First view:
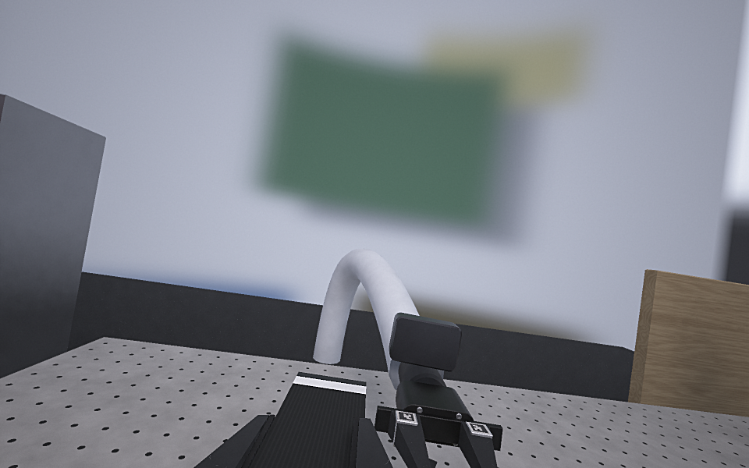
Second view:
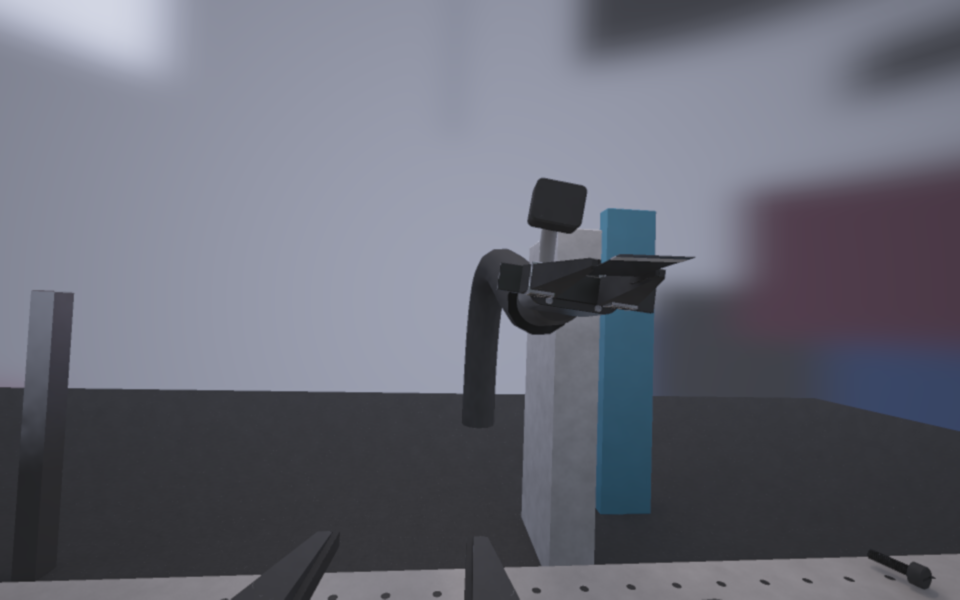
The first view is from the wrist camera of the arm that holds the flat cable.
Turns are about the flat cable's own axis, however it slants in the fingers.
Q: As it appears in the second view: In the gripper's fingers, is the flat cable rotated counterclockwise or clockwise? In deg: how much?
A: 7 deg counterclockwise
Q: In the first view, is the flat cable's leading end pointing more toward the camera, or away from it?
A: Away
